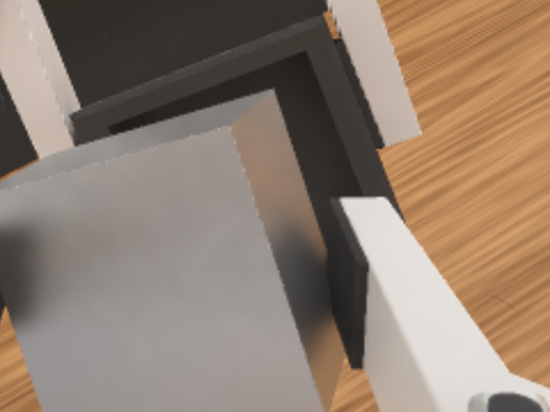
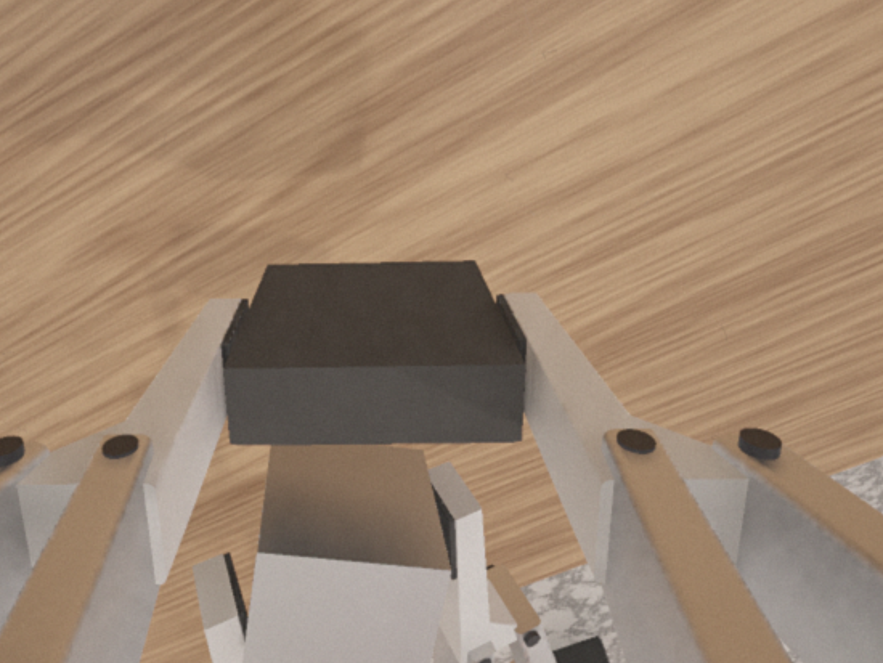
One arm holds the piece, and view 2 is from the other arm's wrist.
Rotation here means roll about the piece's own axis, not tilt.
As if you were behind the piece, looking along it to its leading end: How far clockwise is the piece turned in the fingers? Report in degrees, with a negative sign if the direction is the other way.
-19
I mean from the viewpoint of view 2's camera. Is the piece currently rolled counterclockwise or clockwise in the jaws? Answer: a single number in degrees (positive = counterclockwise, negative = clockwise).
-19
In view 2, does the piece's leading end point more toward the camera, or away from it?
Toward
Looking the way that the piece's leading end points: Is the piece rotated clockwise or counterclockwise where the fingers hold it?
Counterclockwise
